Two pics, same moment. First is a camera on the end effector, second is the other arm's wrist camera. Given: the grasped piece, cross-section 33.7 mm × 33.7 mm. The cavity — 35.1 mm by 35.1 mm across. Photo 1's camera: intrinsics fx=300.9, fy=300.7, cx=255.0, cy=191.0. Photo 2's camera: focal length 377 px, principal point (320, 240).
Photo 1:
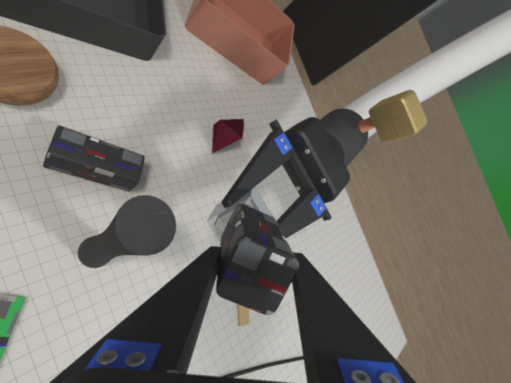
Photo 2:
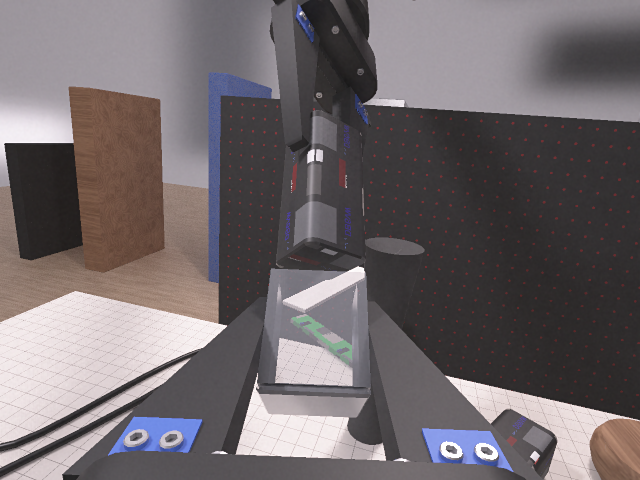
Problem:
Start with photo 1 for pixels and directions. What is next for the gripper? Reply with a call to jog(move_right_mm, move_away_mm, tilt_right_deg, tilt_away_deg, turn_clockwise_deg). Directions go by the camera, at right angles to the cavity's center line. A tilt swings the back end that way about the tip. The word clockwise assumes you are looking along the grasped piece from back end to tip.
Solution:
jog(-5.2, 5.4, -6, 4, 34)
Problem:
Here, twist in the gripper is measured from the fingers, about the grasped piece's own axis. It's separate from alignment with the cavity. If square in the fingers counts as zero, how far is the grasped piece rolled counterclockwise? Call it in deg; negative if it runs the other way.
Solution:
-22
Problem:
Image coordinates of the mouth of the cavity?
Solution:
(241, 230)
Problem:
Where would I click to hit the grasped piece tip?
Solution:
(248, 230)
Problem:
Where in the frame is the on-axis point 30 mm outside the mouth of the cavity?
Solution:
(238, 245)
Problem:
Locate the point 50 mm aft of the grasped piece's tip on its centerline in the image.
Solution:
(253, 255)
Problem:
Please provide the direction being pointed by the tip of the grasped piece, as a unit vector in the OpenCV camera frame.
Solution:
[-0.08, -0.18, 0.98]
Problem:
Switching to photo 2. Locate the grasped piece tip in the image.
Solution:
(320, 264)
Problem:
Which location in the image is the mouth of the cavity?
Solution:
(317, 292)
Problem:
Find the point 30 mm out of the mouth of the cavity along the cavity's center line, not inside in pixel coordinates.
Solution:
(319, 240)
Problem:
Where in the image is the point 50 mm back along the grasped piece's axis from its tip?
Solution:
(322, 178)
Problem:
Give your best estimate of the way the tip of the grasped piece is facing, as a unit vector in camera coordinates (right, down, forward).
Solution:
[-0.02, 0.89, -0.46]
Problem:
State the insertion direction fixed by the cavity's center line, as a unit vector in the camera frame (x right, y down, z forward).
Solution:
[-0.03, 0.82, -0.57]
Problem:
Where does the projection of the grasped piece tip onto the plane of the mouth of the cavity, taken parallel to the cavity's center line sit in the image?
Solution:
(319, 284)
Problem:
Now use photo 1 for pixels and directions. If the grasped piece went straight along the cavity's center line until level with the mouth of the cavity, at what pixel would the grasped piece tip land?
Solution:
(249, 225)
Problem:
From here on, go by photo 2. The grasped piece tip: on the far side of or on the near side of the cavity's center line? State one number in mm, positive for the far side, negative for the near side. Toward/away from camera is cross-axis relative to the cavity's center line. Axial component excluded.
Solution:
-7.4
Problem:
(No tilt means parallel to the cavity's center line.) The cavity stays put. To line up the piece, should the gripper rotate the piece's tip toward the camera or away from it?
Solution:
Rotate the tip 7° toward the camera.
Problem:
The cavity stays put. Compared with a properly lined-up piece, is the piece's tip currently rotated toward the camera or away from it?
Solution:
The tip is rotated 7° away from the camera.
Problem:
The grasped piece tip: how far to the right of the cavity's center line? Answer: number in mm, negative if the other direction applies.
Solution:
0.7
